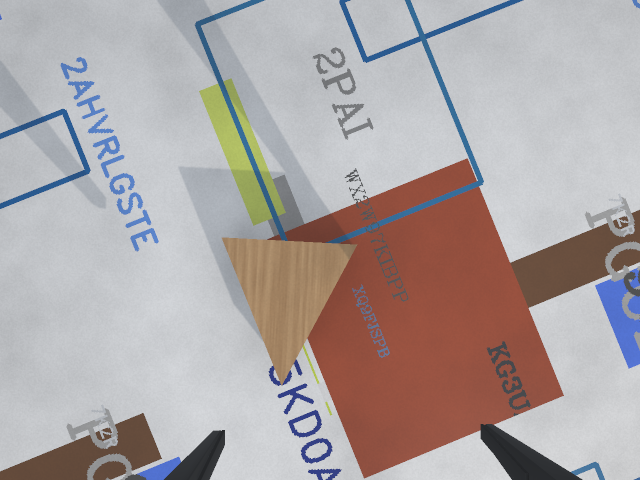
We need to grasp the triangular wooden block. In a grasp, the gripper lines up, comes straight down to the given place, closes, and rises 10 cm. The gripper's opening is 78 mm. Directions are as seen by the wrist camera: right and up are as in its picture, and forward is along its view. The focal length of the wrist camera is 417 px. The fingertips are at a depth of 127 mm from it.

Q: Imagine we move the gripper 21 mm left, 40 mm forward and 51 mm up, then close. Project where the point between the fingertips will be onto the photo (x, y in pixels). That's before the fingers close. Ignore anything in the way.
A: (291, 260)

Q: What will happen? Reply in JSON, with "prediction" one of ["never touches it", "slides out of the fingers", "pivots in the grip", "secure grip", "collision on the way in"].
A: {"prediction": "secure grip"}

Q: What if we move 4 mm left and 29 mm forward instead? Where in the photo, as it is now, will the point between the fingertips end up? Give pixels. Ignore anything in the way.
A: (337, 397)

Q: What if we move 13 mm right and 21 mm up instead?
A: (395, 364)

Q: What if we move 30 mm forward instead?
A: (346, 396)
